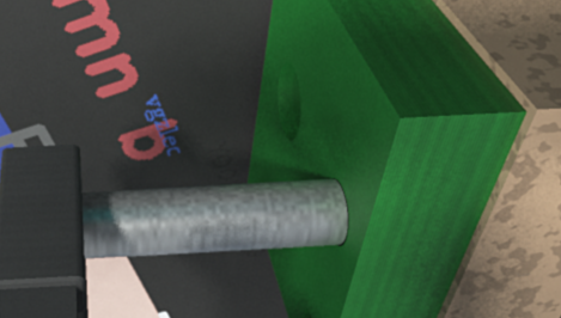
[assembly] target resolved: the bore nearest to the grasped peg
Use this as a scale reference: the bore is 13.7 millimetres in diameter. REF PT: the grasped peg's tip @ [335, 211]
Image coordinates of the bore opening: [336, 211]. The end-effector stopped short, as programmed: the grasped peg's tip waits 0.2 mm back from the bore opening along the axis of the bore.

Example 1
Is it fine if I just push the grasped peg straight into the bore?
Yes. It's lined up and straight, so guide it straight in.

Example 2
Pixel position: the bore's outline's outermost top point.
[332, 178]

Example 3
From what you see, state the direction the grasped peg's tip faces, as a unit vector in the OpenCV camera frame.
[1.00, -0.05, 0.03]

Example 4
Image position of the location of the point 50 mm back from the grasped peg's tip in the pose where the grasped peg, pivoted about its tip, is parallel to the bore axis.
[88, 224]

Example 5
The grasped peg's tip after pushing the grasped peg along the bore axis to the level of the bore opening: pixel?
[336, 211]

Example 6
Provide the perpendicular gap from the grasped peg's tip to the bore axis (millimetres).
0 mm
